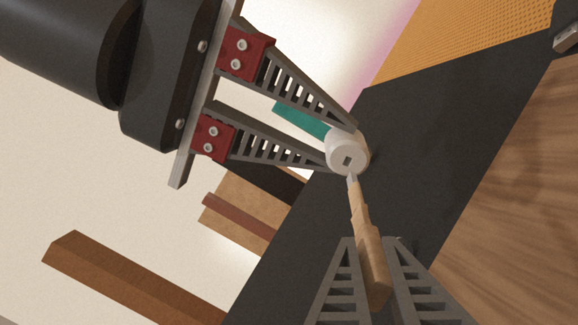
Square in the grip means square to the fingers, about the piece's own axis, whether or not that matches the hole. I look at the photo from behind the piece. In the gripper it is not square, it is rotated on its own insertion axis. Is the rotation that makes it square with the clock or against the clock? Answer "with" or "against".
against
